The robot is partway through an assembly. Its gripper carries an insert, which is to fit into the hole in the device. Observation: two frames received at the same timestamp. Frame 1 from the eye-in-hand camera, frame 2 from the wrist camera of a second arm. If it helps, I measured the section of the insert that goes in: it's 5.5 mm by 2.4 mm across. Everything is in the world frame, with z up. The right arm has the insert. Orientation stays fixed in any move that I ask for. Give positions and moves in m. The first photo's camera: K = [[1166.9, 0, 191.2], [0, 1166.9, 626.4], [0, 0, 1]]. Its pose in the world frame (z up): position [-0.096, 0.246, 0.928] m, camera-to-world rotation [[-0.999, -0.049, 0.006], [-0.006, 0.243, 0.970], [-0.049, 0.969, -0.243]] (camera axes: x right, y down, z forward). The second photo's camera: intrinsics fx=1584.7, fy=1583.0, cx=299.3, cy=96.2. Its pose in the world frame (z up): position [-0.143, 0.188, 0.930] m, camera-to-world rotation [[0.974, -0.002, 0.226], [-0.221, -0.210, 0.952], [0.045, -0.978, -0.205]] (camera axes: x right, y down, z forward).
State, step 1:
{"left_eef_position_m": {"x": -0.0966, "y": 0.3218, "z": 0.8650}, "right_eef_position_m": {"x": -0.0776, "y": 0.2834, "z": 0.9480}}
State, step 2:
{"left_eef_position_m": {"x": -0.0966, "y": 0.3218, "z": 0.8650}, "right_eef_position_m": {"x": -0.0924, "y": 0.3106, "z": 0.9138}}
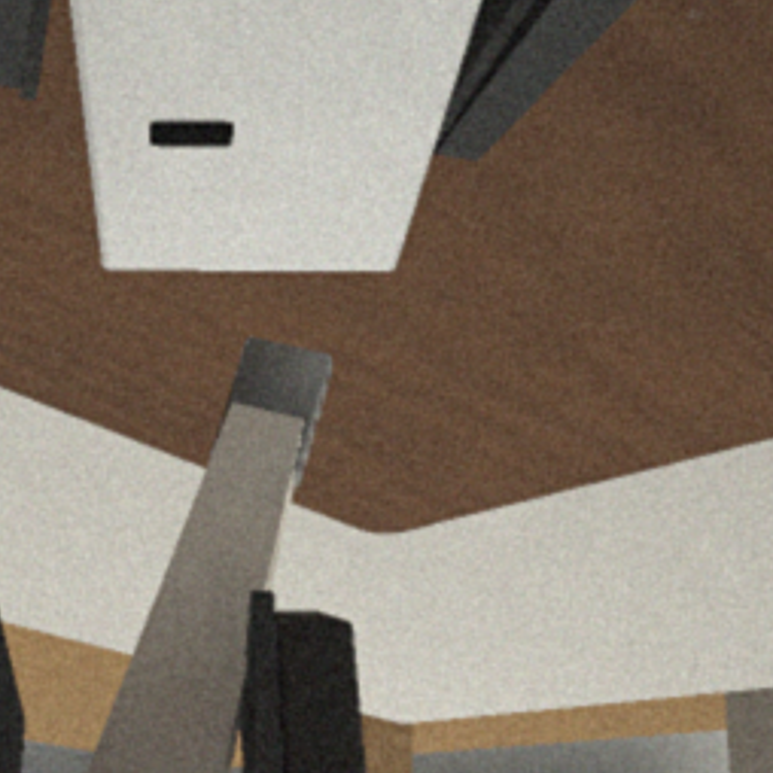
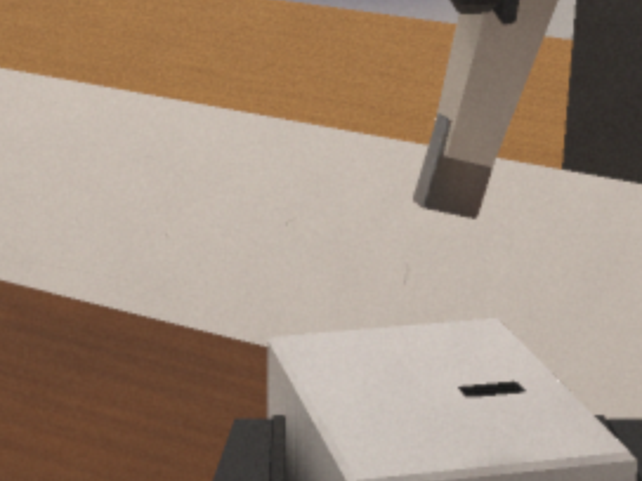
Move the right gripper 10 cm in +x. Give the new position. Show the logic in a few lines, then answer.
Now at {"x": -0.0924, "y": 0.3106, "z": 0.9138}
Move by {"x": 0.1000, "y": 0.0000, "z": 0.0000}
x: -0.0924 + 0.1000 = 0.0076
y: 0.3106 + 0.0000 = 0.3106
z: 0.9138 + 0.0000 = 0.9138
So: {"x": 0.0076, "y": 0.3106, "z": 0.9138}
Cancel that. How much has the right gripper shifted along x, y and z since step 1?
{"x": -0.0148, "y": 0.0272, "z": -0.0342}
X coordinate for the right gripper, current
-0.0924 m
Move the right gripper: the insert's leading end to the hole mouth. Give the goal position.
{"x": -0.0855, "y": 0.3143, "z": 0.8957}
